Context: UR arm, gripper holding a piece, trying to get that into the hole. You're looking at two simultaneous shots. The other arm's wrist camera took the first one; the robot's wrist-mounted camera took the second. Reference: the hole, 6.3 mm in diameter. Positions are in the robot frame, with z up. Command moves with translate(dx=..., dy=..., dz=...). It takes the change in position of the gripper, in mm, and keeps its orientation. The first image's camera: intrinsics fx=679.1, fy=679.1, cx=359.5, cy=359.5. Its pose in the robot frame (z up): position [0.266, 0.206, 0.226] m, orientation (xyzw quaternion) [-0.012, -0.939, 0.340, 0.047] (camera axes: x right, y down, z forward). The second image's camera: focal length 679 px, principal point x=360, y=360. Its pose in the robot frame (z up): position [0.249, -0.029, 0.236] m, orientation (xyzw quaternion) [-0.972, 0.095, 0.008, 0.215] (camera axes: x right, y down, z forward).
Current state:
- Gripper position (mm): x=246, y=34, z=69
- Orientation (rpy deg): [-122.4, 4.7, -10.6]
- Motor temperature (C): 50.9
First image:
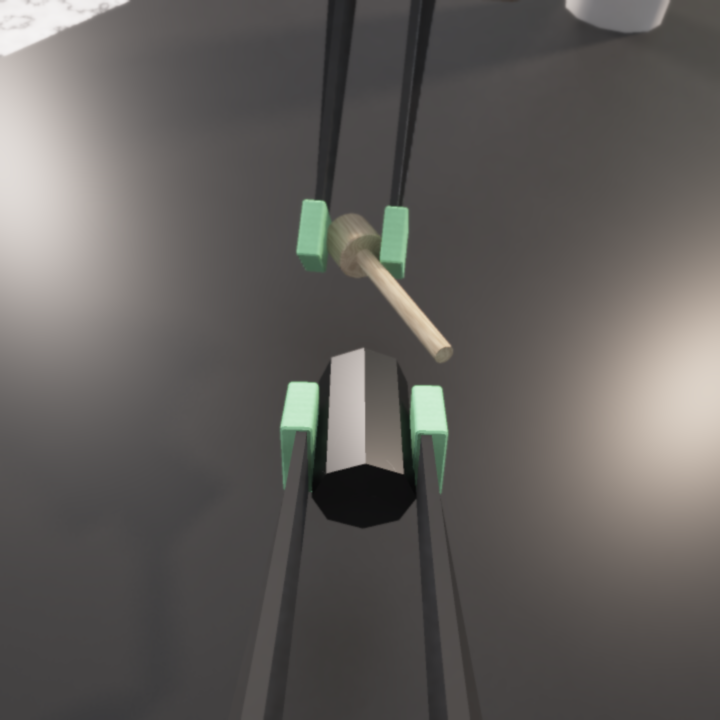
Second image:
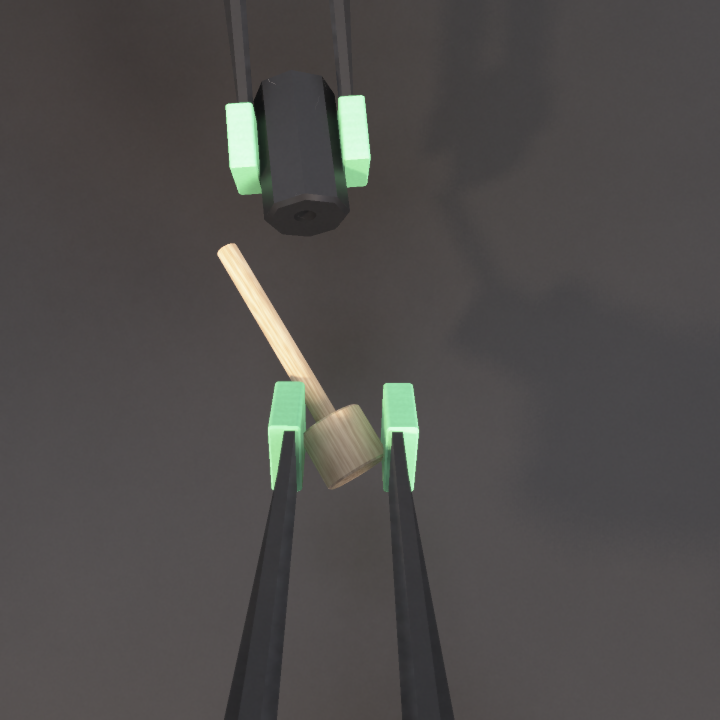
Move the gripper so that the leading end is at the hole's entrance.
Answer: translate(dx=23, dy=7, dz=0)
